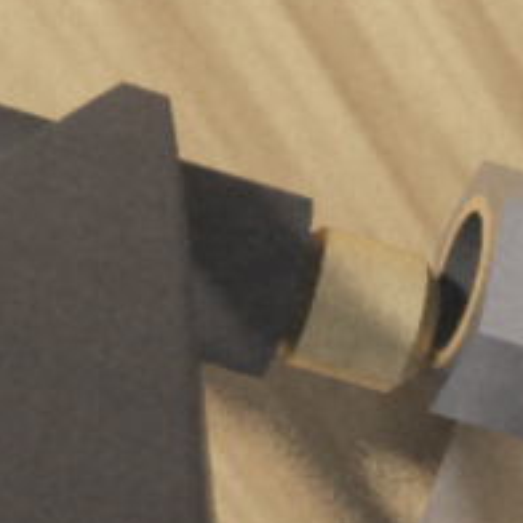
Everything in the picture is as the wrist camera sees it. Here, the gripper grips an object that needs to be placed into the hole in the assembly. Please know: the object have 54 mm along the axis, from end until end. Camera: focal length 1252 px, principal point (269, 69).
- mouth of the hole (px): (456, 280)
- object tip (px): (422, 328)
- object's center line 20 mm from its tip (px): (225, 269)
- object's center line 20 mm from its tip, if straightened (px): (225, 269)
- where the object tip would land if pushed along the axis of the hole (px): (436, 332)
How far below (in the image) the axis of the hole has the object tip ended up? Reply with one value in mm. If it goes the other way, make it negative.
5
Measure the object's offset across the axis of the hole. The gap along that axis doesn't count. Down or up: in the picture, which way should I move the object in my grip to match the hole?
up
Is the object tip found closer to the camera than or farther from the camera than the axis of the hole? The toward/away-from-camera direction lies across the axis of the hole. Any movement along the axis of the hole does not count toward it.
farther
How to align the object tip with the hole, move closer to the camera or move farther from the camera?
closer
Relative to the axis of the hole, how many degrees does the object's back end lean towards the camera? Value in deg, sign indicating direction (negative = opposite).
0
